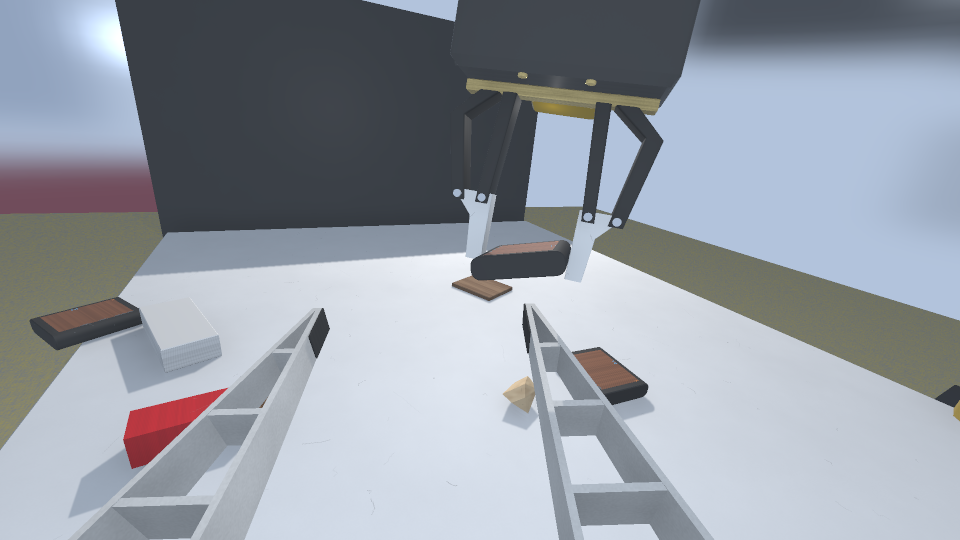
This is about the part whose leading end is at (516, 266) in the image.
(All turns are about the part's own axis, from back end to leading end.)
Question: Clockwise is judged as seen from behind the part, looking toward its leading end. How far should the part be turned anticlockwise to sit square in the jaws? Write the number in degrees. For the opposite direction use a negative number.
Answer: 17
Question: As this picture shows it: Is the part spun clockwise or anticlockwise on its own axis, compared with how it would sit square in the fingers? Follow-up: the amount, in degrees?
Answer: anticlockwise, 17°
